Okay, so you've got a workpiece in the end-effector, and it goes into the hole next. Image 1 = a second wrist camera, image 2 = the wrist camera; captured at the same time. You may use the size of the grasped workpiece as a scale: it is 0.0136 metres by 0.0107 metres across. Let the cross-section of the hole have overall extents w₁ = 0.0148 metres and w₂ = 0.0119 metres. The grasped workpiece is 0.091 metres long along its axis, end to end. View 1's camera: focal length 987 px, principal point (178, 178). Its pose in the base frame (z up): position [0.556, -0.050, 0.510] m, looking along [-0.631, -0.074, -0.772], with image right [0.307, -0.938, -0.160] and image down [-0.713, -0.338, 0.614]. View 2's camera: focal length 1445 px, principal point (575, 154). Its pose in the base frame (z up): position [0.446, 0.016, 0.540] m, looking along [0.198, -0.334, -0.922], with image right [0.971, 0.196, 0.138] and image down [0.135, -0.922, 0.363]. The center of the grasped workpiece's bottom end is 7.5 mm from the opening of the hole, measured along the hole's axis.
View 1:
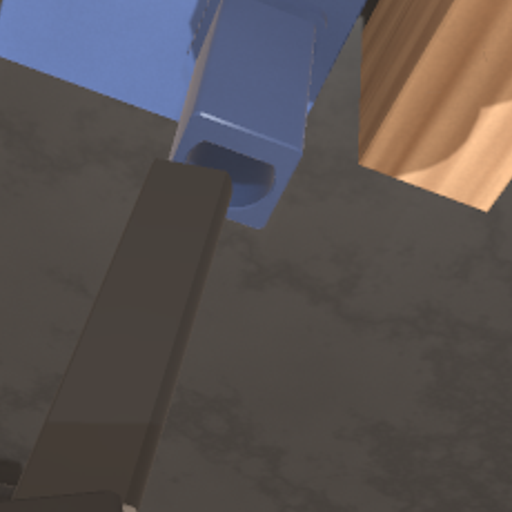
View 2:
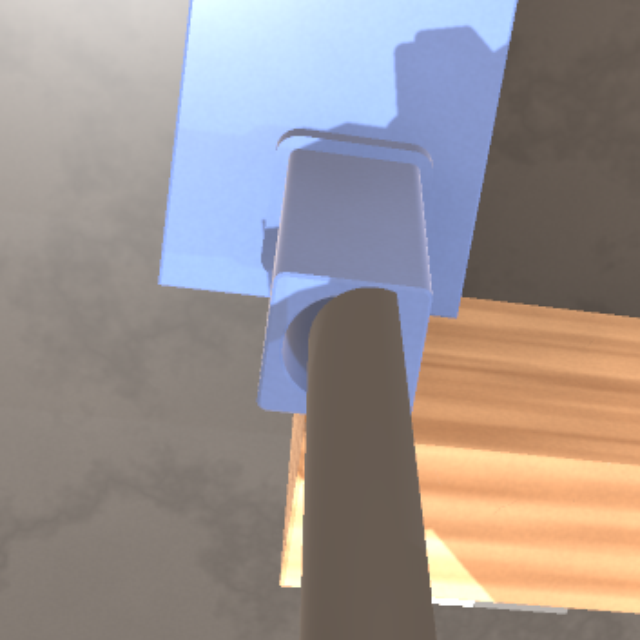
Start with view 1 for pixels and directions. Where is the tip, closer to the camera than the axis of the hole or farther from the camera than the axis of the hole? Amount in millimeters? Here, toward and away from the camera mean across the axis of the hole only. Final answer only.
Closer, 3.0 mm
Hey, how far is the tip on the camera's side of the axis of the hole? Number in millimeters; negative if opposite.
3.0
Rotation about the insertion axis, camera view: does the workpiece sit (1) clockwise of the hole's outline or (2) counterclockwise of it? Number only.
2
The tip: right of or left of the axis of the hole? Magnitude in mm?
Left, 5.7 mm
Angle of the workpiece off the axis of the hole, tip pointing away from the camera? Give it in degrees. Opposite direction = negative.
1
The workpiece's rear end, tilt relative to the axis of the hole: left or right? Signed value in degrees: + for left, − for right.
4
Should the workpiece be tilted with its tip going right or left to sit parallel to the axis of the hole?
Left
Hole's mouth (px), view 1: (229, 174)
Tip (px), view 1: (191, 181)
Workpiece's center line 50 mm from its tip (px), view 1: (102, 431)
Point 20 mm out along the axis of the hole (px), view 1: (212, 256)
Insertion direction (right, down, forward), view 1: [0.16, -0.61, 0.77]
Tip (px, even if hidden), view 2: (368, 338)
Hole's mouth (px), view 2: (344, 351)
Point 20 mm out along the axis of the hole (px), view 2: (342, 441)
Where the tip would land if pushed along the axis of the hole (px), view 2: (367, 308)
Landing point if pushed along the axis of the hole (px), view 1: (197, 152)
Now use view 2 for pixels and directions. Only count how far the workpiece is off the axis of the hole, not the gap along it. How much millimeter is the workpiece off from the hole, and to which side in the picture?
2.8 mm to the right
